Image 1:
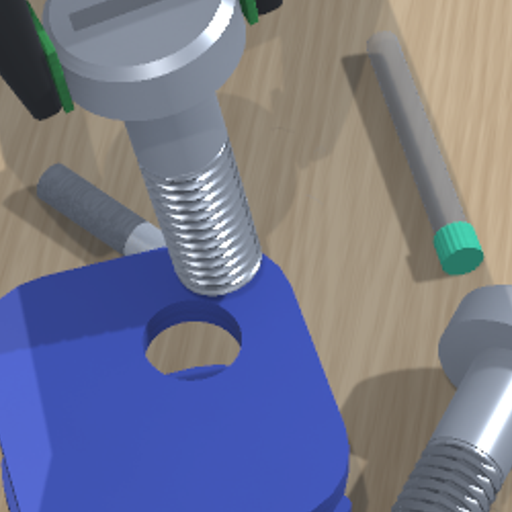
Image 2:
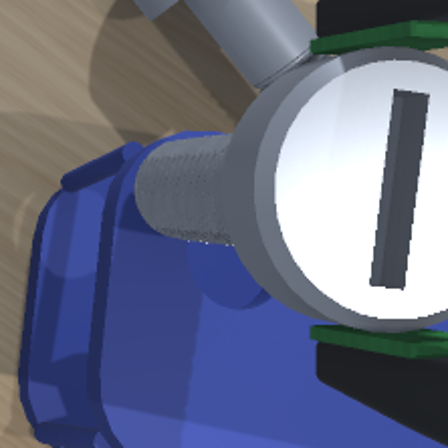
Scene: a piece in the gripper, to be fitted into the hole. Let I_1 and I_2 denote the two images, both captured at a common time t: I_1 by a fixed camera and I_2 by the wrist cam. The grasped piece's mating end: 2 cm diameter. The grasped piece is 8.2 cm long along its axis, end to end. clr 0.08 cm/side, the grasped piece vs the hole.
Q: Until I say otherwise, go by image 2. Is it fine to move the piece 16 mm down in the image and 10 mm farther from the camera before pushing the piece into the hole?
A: Not yet. Tilt the piece's tail end 7.1° up in the image and 6.0° farther from the camera, pivoting on its tip. Then make that move, and guide it straight in.
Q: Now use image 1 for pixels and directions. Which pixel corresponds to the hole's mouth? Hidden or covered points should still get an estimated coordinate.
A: (192, 339)
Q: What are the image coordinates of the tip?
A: (219, 261)
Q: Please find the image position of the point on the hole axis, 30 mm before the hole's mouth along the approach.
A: (186, 253)
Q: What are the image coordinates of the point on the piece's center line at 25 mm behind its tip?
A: (196, 189)
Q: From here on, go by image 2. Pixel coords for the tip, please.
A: (180, 189)
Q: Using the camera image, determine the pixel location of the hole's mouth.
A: (237, 256)
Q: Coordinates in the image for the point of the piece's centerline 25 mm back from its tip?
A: (230, 189)
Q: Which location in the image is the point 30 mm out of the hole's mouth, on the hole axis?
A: (315, 240)
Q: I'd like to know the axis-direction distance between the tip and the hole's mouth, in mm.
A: 5
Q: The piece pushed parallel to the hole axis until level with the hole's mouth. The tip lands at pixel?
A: (171, 193)
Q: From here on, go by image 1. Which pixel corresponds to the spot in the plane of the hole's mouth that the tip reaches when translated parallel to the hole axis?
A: (219, 274)
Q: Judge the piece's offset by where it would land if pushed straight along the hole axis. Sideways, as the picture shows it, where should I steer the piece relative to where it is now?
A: Further left
